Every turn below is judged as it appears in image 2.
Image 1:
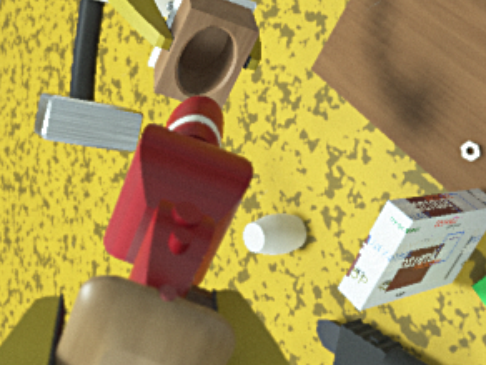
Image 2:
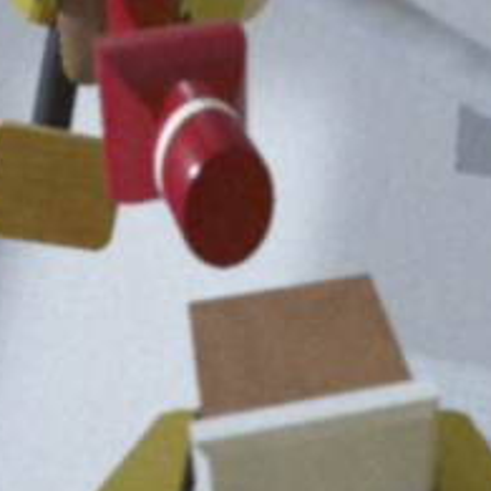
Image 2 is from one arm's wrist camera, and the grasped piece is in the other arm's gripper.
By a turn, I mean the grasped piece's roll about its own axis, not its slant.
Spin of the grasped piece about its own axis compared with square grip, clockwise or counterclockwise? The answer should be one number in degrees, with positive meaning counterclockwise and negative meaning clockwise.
20
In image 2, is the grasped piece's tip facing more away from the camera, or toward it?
Toward
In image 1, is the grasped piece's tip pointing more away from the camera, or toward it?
Away
